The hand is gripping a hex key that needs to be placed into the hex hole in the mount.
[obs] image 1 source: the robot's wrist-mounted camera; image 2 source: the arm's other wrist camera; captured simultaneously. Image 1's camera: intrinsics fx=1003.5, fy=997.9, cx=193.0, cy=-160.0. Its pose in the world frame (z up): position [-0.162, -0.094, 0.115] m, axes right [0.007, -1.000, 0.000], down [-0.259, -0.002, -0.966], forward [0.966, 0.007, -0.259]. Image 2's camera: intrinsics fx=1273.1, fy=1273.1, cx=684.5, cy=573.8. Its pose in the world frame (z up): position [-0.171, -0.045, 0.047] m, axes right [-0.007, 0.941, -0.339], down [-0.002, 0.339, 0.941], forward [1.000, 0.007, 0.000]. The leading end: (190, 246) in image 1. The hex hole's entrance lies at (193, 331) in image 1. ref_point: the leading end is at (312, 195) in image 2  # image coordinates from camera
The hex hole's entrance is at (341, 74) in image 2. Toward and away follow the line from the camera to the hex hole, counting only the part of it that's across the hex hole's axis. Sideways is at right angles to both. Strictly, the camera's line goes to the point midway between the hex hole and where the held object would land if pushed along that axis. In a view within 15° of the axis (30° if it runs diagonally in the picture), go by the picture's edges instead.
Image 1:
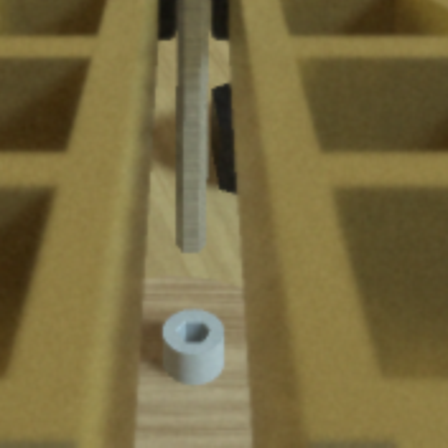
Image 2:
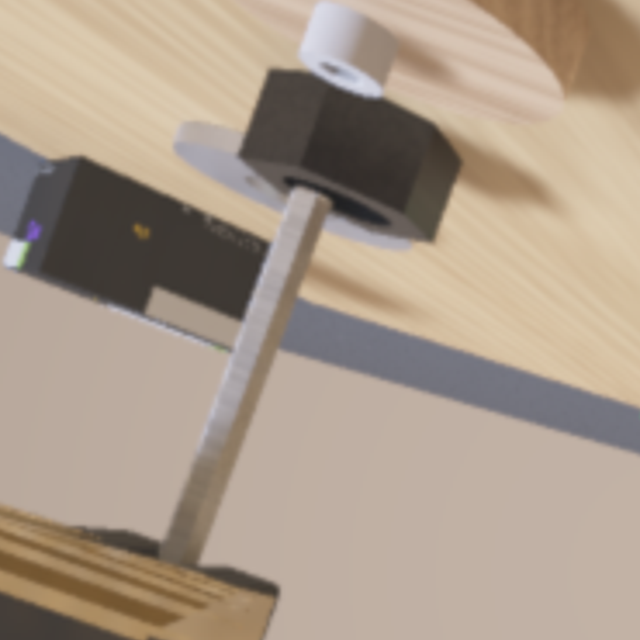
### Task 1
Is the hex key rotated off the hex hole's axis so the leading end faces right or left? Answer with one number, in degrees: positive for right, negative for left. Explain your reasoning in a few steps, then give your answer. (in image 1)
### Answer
Leading end at (190, 246)
30 mm back along its center line: (192, 49)
If it were straight, that would be at (190, 49)
The difference has a component of 1.9 px right
At about 7.65 px/mm, that's 1.9 / 7.65 = 0.2 mm
Its tail end leans asin(0.2 / 30) = 0° that way
So: 0
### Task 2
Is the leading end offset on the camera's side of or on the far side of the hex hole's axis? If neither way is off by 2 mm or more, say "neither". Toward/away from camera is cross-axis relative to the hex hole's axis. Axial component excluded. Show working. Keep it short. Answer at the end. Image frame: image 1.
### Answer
Image 1: leading end at (190, 246), hex hole at (193, 331)
Image 2: leading end at (312, 195), hex hole at (341, 74)
Let g be the gap along the axis, d the offset away from image 1's camera, and s the offset to the right in image 1
s ≈ -0.4 mm
In image 1 it looks 10.6 mm out along the axis: 0.75 g + 0.66 d = 10.6
In image 2 it looks 11.9 mm out along the axis: 0.97 g + 0.23 d + 0.09 s = 11.9
Solving: g = 11.6 mm, d = 2.8 mm
So: far side
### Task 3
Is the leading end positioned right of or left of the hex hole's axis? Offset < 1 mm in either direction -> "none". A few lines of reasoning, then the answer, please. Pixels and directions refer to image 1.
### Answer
Leading end at (190, 246), hex hole at (193, 331)
Gap along the axis ≈ 11.7 mm
Pushed straight in, it lands at (190, 316)
Its miss has a component of 2.6 px left
Scale that way ≈ 7.13 px/mm
Offset = 2.6 / 7.13 = 0.4 mm
So: none
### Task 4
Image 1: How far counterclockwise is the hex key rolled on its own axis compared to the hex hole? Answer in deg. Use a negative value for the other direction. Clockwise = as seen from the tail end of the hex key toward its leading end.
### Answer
1
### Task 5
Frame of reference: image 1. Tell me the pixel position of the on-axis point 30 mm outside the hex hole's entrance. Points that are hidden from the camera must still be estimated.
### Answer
(193, 140)
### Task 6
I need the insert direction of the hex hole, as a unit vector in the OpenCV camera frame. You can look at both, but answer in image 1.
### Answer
[0.00, 0.97, 0.26]
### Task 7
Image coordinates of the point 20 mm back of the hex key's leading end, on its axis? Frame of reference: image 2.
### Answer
(244, 380)
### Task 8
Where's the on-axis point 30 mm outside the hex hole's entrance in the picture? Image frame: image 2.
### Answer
(238, 359)
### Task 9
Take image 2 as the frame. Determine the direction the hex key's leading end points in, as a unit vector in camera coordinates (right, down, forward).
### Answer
[0.35, -0.94, 0.00]
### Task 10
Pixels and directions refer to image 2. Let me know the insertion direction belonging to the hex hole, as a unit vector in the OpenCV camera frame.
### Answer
[0.34, -0.94, 0.00]
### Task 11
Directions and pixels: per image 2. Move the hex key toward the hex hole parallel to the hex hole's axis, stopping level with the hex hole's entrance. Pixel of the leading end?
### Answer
(351, 86)
